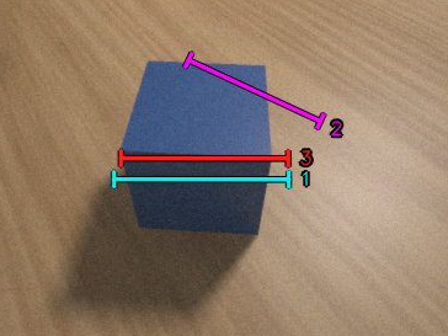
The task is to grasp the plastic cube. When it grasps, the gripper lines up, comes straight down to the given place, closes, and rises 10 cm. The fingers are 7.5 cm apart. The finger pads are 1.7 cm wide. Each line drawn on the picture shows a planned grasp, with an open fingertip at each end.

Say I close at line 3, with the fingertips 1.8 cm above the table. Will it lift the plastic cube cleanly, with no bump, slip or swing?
Yes.
